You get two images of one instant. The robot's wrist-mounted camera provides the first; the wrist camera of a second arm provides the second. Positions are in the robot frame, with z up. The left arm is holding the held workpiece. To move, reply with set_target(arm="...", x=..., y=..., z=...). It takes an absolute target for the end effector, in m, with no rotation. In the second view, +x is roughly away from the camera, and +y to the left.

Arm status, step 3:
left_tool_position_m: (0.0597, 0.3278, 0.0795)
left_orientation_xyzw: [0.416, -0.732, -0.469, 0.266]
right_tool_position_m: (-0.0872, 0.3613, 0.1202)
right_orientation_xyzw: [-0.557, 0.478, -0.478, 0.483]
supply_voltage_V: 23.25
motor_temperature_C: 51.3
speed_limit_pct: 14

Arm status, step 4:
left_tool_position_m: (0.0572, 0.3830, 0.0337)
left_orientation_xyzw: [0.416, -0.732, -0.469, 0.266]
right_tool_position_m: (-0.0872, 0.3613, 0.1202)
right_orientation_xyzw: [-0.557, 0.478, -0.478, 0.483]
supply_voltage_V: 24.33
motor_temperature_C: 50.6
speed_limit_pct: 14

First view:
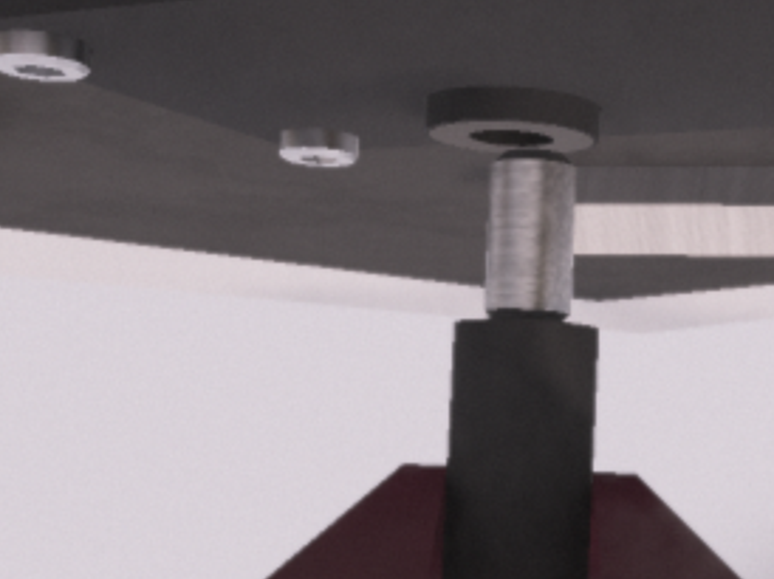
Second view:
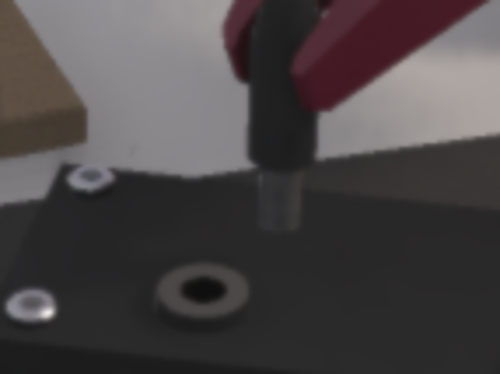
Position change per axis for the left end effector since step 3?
(-0.0025, 0.0552, -0.0458)
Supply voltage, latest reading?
24.33 V
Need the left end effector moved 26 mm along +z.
set_target(arm="left", x=0.0572, y=0.3830, z=0.0597)
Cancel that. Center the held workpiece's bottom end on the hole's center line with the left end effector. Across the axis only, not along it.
set_target(arm="left", x=0.0468, y=0.3912, z=0.0337)
